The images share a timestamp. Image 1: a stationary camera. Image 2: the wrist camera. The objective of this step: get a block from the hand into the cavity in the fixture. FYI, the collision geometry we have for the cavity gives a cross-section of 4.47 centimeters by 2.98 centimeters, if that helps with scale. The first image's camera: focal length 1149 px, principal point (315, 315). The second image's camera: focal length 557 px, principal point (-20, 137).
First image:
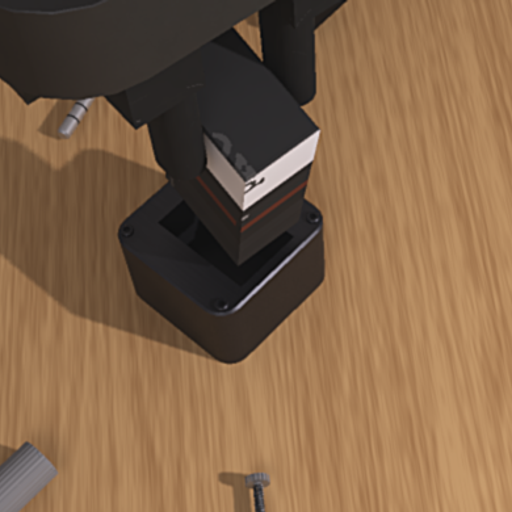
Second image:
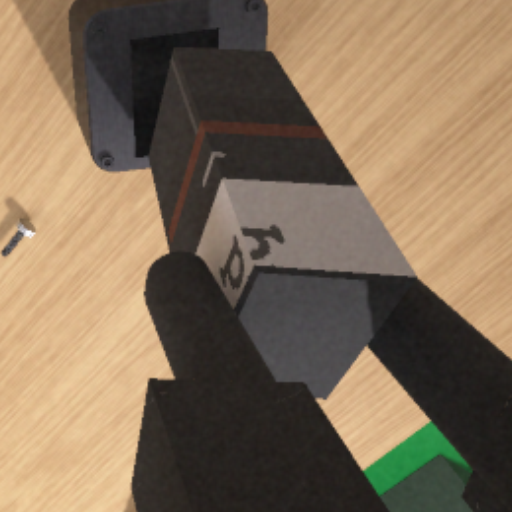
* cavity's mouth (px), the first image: (225, 229)
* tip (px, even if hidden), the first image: (232, 200)
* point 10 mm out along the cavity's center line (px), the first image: (223, 215)
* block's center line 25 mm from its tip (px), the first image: (233, 176)
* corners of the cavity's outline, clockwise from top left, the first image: (157, 222), (210, 175), (294, 236), (241, 287)
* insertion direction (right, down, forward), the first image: [0.03, 0.49, 0.87]
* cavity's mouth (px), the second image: (175, 96)
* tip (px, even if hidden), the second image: (204, 106)
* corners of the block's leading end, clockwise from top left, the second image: (175, 48), (266, 52), (229, 157), (151, 153)
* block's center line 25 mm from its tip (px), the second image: (223, 154)
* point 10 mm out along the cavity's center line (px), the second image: (184, 105)
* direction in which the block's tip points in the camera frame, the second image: [0.10, -0.61, 0.79]
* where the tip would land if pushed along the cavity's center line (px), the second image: (191, 94)
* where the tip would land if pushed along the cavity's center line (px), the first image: (235, 220)

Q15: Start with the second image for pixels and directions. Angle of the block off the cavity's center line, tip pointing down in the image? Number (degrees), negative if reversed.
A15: -16

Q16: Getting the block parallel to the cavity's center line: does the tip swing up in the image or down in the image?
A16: down

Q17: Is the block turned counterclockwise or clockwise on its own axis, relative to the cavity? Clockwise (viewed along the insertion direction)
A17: clockwise

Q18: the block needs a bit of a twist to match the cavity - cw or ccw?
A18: ccw

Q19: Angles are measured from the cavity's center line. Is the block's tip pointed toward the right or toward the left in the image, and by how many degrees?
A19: Toward the right, 4°

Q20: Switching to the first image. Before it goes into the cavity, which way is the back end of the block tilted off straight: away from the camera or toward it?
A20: The back end is tilted 16° toward the camera.

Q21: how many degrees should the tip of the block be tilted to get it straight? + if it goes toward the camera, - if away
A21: +16°
